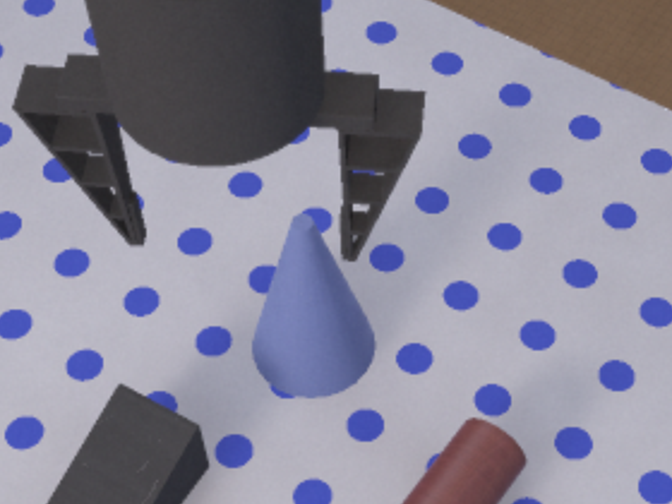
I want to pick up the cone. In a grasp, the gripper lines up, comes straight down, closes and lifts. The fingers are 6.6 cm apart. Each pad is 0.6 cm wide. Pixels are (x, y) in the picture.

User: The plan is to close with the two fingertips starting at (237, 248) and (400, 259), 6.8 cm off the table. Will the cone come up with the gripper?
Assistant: Yes.
